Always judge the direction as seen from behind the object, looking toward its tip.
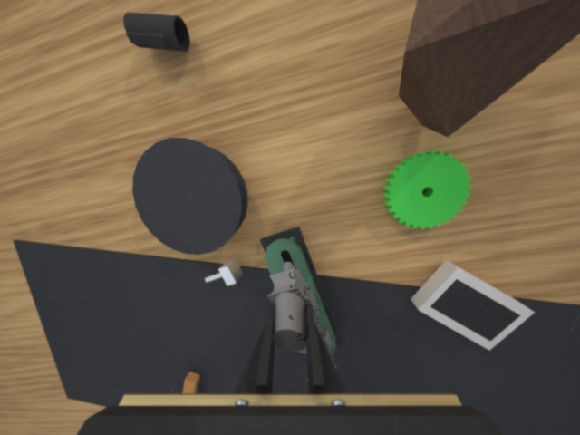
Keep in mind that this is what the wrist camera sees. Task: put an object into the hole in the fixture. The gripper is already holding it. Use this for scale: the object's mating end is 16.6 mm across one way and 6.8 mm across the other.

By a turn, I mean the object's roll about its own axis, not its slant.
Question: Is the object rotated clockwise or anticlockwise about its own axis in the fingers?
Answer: Anticlockwise
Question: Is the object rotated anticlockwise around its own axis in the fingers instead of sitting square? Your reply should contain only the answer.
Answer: Yes
